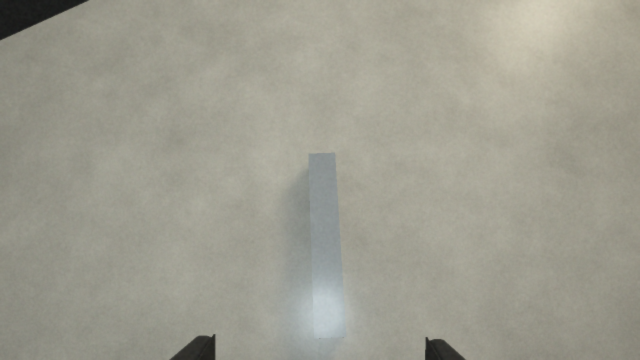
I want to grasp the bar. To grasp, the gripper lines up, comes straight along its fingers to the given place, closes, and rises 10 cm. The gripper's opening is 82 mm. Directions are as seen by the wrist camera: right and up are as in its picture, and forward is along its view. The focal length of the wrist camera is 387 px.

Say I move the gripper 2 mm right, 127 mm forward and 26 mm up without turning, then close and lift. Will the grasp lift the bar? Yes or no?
Yes

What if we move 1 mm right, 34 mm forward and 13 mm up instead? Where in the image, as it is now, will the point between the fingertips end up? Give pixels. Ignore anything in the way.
(321, 291)

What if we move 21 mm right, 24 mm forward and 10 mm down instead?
(366, 350)

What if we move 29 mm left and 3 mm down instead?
(245, 359)

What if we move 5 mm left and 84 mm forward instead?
(311, 290)
